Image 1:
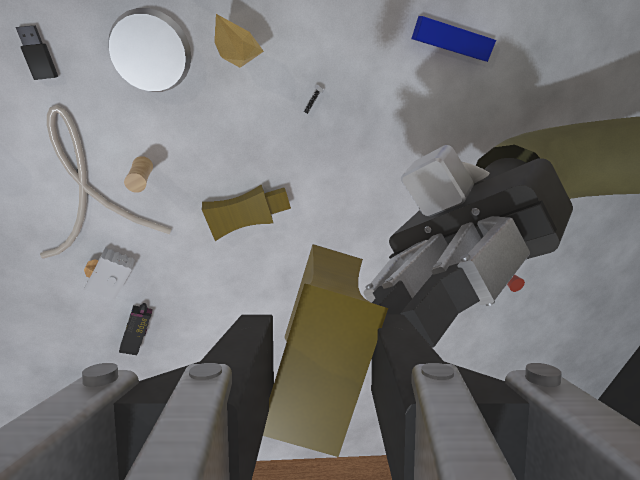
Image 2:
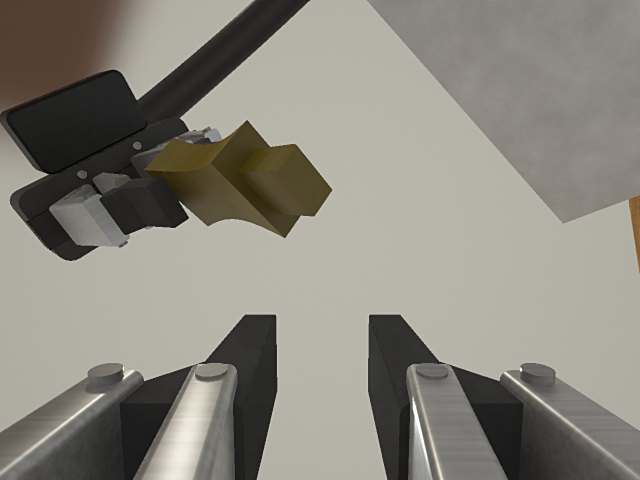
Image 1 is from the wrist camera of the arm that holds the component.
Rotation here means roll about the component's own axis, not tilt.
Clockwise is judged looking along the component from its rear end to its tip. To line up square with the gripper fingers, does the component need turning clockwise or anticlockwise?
anticlockwise
